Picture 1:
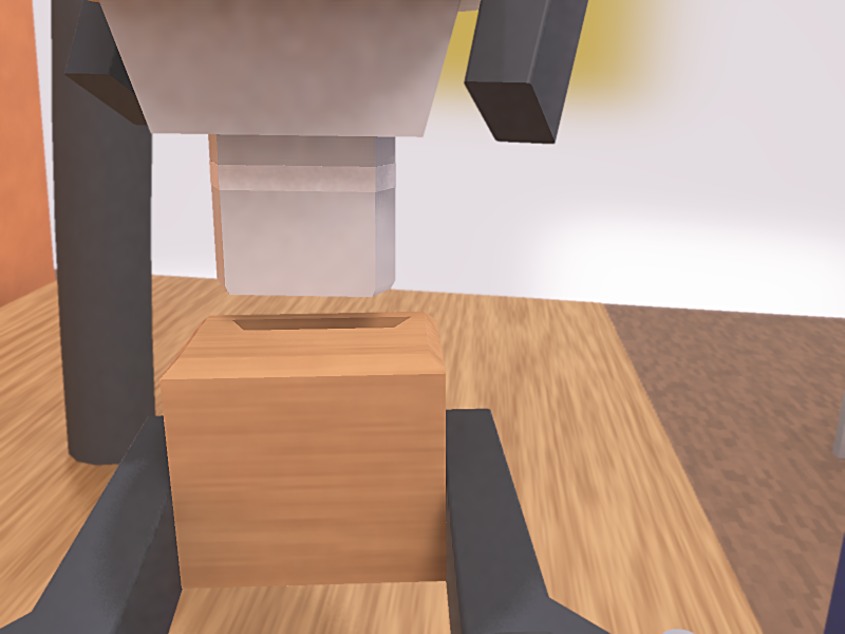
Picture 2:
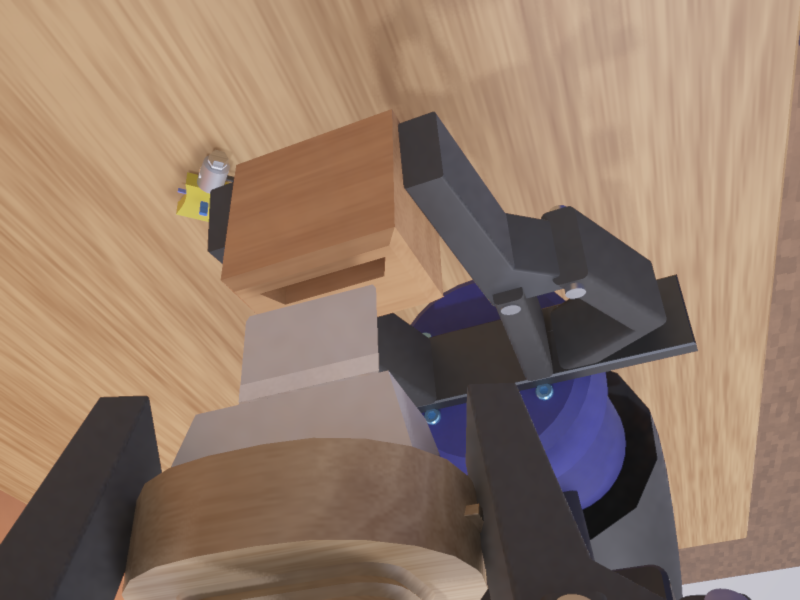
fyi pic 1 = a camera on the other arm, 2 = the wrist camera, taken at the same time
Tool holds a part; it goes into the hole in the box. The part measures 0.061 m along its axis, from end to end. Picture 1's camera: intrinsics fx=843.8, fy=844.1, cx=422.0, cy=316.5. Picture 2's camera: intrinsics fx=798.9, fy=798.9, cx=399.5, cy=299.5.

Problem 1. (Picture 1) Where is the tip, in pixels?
[303, 291]
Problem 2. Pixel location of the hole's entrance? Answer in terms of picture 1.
[320, 323]
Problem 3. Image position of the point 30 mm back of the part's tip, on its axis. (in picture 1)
[296, 62]
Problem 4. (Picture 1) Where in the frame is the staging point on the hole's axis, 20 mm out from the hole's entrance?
[313, 178]
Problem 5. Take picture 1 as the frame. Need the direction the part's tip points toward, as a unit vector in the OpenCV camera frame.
[-0.01, 0.96, 0.29]
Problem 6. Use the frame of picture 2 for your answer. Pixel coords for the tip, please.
[315, 307]
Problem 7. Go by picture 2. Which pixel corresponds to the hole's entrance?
[327, 283]
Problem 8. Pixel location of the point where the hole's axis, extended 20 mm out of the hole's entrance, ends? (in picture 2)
[323, 380]
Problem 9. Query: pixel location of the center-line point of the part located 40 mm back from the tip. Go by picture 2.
[309, 528]
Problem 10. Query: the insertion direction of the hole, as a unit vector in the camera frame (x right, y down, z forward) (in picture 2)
[-0.02, -0.81, 0.58]
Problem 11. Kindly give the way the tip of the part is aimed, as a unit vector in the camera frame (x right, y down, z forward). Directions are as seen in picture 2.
[-0.04, -0.81, 0.59]
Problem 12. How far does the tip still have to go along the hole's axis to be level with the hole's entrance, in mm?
4.6 mm
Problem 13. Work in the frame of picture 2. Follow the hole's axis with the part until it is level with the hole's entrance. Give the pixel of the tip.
[316, 286]
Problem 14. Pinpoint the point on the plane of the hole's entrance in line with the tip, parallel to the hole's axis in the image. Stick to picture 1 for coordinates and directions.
[305, 323]
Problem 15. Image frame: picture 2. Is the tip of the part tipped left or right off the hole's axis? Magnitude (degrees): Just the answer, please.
left, 1°
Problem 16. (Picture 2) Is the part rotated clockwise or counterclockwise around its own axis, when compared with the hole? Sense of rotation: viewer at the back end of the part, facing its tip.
clockwise
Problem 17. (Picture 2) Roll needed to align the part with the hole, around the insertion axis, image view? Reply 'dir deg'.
ccw 3
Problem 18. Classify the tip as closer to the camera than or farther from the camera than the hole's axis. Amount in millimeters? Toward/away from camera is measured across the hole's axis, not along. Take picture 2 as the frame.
farther, 1.0 mm
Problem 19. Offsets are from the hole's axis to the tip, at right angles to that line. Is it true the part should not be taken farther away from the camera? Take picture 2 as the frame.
Yes
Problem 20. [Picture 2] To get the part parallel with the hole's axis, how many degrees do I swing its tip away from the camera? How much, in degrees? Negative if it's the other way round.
-1
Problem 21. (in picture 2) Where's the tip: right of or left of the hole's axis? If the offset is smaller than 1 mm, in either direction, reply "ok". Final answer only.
left
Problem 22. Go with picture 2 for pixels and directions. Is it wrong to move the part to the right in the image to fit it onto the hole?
No
